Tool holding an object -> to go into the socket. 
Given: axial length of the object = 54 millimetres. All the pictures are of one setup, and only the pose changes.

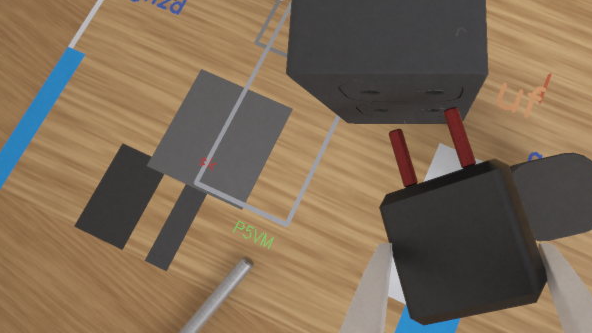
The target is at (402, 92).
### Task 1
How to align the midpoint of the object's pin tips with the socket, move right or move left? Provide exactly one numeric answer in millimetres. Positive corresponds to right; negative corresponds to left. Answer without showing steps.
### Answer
-5.9
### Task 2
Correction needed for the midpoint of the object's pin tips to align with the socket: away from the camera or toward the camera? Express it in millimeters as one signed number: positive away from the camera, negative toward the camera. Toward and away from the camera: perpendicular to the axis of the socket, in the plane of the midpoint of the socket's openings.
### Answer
-0.1
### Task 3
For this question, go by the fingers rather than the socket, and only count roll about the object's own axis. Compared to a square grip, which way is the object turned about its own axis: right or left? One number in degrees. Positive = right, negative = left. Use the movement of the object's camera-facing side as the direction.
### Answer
-25
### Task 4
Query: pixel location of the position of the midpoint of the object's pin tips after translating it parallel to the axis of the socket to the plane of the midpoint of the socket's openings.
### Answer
(421, 93)

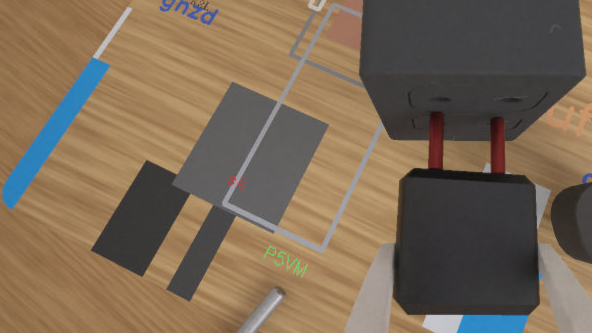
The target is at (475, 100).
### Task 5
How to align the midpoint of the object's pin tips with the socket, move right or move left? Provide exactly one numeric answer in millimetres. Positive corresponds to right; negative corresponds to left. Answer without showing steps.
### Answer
2.2
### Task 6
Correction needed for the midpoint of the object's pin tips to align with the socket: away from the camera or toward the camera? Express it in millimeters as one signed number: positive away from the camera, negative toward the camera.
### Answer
-15.5
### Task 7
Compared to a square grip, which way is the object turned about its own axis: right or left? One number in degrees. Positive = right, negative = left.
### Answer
12
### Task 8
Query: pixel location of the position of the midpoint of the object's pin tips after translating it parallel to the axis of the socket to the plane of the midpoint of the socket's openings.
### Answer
(467, 113)
